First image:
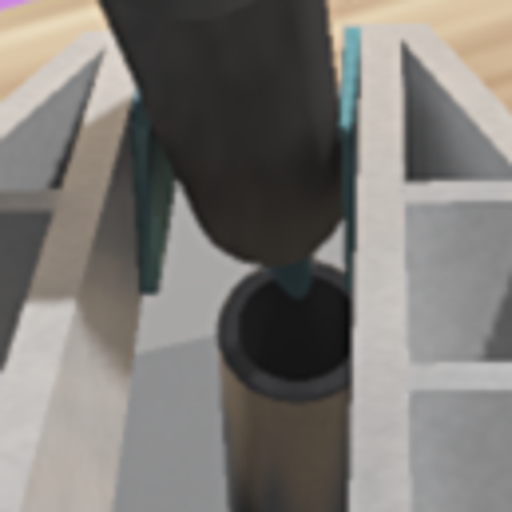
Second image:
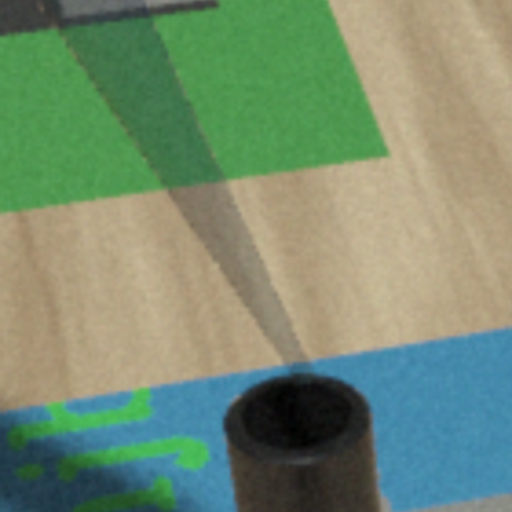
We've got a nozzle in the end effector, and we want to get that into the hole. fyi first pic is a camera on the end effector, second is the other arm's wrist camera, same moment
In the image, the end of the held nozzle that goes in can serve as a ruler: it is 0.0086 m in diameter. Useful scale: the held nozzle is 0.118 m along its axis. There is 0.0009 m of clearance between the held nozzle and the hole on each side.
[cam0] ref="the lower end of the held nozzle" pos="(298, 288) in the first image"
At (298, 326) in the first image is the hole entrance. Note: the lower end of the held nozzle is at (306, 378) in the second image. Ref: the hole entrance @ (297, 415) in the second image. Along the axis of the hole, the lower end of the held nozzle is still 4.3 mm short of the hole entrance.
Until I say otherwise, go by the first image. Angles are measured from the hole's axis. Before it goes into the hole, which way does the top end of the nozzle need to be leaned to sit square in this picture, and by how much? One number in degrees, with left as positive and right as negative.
-2°

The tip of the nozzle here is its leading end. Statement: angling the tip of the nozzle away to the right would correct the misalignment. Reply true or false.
false

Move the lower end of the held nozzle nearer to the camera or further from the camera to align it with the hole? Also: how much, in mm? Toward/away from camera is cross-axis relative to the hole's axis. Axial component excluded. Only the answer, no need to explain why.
Nearer, 1.3 mm

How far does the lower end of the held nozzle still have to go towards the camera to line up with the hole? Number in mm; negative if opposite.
1.3

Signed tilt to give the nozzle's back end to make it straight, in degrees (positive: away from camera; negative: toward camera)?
+21°

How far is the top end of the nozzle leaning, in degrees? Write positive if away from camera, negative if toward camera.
-21°
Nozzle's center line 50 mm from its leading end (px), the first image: (267, 177)
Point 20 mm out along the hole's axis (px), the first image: (296, 202)
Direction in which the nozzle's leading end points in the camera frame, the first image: [0.03, 0.34, 0.94]
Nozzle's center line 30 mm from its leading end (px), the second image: (148, 99)
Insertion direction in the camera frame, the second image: [-0.02, 0.72, 0.69]
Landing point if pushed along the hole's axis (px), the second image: (310, 416)
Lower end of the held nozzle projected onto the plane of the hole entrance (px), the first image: (298, 313)

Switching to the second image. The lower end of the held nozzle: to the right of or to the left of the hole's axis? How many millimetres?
Right, 1.2 mm
